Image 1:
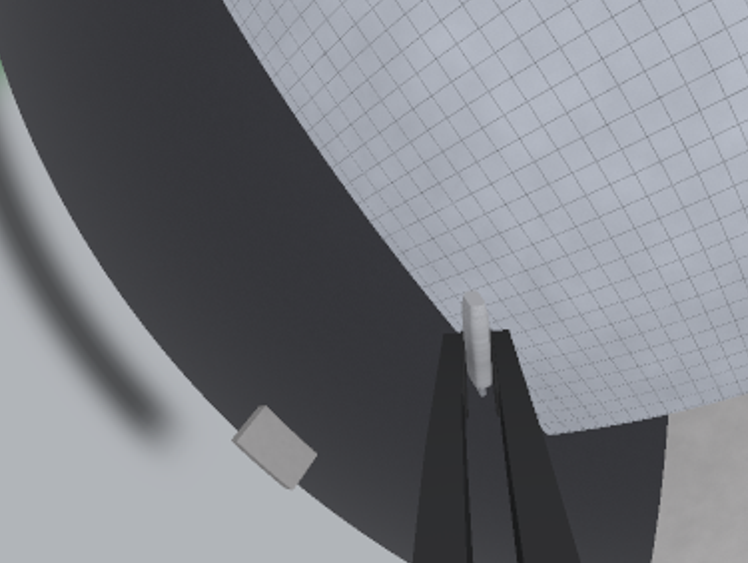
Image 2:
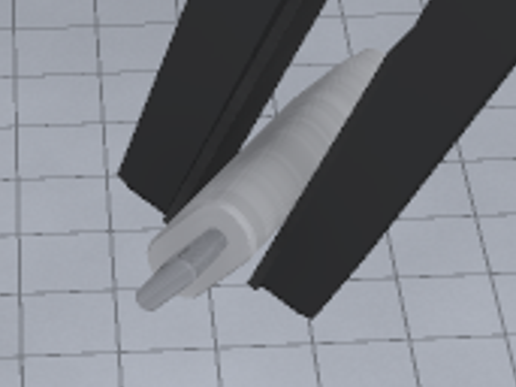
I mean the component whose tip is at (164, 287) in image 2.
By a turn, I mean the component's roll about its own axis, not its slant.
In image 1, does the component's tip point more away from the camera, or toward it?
Away

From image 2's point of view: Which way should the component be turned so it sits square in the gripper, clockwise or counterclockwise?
Counterclockwise
